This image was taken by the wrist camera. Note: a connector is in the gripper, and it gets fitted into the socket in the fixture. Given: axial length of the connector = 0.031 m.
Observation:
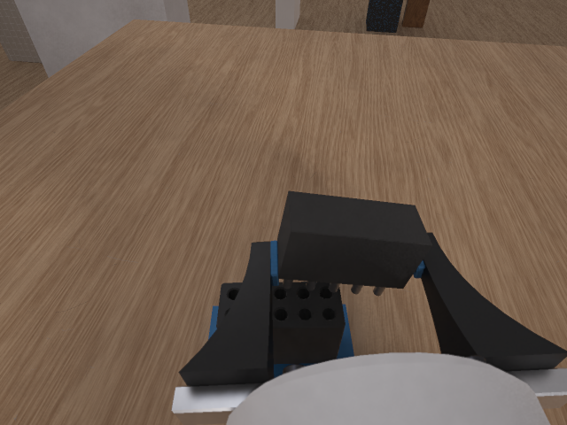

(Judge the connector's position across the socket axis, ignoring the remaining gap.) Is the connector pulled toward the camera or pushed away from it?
pushed
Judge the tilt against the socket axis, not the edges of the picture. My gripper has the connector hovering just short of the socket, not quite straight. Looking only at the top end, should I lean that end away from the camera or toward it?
Toward the camera.
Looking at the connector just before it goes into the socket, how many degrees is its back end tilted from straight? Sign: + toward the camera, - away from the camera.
-2°
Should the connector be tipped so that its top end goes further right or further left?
left
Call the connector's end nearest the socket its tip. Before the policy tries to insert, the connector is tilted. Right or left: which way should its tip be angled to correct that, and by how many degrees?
Right, 9 degrees
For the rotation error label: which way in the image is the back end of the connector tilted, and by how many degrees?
Right, 9°
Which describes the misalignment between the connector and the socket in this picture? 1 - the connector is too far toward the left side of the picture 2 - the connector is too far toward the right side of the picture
2
